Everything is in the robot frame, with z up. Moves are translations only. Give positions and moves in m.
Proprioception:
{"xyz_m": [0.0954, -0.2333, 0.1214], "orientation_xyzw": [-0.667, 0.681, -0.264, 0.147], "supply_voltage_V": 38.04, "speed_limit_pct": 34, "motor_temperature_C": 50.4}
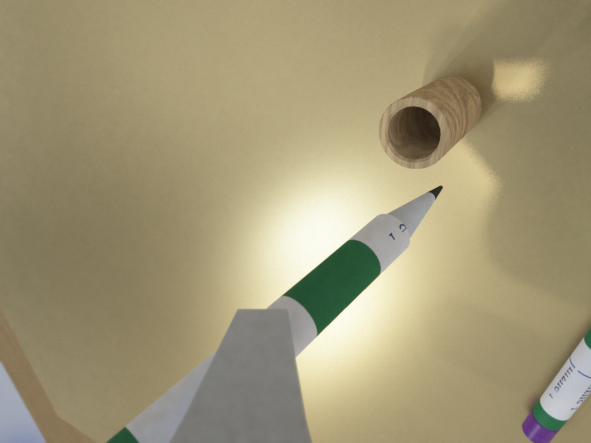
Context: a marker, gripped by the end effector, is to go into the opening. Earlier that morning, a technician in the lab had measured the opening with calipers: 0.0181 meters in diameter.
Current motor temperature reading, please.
50.4 C
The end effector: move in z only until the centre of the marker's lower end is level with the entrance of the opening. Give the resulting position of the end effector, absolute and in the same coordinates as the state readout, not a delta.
[0.0954, -0.2333, 0.1196]
